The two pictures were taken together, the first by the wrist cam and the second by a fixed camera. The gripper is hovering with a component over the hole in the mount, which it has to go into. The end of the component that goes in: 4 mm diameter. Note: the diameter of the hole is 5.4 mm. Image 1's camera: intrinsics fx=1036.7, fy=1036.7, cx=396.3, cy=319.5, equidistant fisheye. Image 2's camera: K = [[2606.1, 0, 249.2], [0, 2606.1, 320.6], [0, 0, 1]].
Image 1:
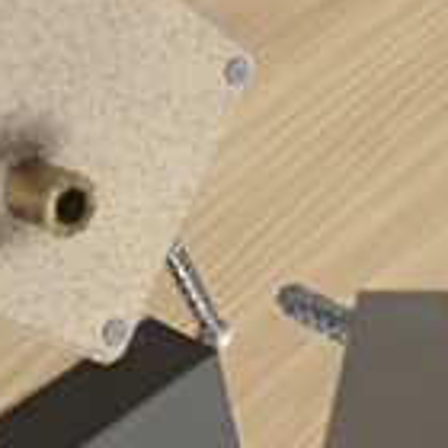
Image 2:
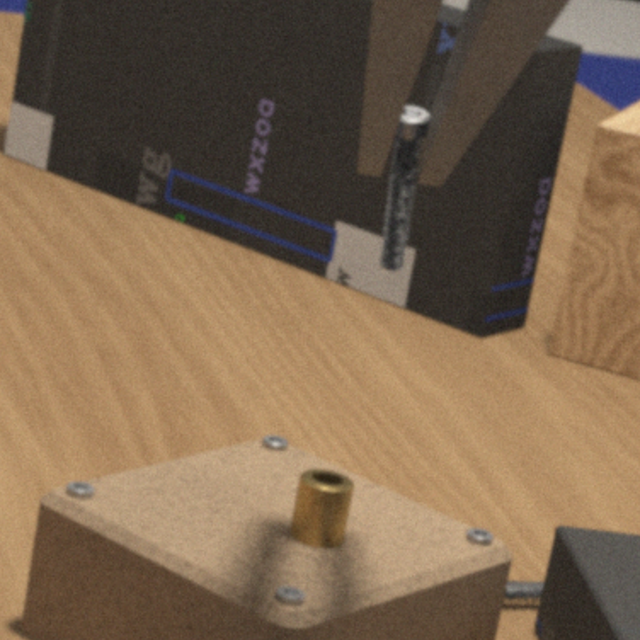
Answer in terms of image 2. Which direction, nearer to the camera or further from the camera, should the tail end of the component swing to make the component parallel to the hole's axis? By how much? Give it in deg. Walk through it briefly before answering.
Tip at (391, 266)
20 mm back along its center line: (405, 151)
If it were straight, that would be at (414, 146)
The difference has a component of 4.7 px nearer to the camera
At about 1.41 px/mm, that's 4.7 / 1.41 = 3.3 mm
Its tail end leans asin(3.3 / 20) = 9° that way, so its tip points further from the camera
Answer: Further, 9 deg

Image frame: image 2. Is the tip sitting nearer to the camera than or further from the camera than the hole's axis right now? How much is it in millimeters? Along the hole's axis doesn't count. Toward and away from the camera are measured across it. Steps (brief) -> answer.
Image 2: tip at (391, 266), hole at (327, 478)
Image 1: tip at (288, 297), hole at (71, 206)
Let g be the gap along the axis, d the offset away from image 2's camera, and s the offset to the right in image 2
s ≈ 3.7 mm
In image 2 it looks 35.2 mm out along the axis: 0.94 g + 0.34 d = 35.2
In image 1 it looks 0.1 mm across the axis (down is positive): -0.54 d + 0.84 s = 0.1
Solving: g = 35.4 mm, d = 5.6 mm
Answer: Further, 5.6 mm

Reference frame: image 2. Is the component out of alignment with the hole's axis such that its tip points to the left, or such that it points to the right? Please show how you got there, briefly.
Tip at (391, 266)
20 mm back along its center line: (405, 151)
If it were straight, that would be at (414, 146)
The difference has a component of 7.5 px to the left
At about 6.36 px/mm, that's 7.5 / 6.36 = 1.2 mm
Its tail end leans asin(1.2 / 20) = 3° that way, so its tip points to the right
Answer: Right
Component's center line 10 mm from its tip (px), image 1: (342, 324)
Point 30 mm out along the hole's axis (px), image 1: (219, 268)
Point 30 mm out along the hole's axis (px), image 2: (360, 304)
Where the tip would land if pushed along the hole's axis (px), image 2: (352, 471)
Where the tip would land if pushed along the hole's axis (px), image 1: (106, 221)

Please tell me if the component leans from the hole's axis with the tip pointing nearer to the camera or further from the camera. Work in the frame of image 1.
Further

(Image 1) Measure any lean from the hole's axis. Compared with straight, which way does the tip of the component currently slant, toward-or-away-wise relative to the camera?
Away from the camera
